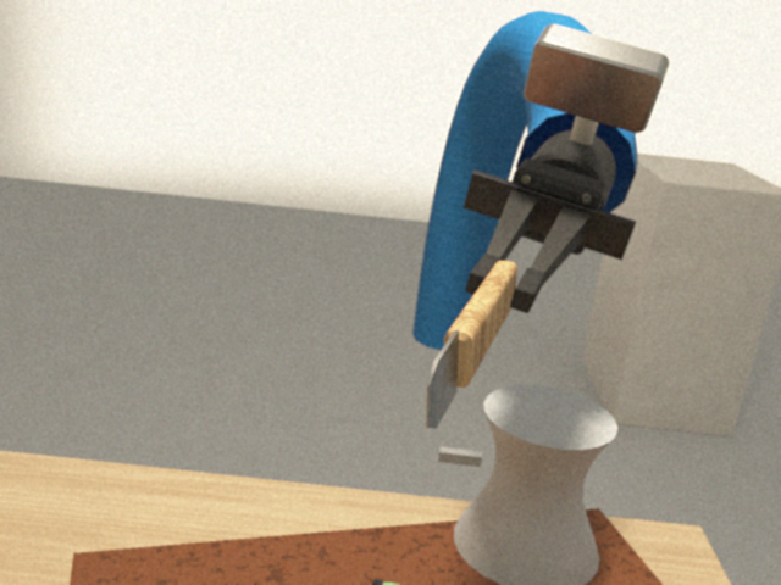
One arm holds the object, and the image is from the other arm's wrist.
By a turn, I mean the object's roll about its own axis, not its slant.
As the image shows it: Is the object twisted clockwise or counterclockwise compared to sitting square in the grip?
Counterclockwise
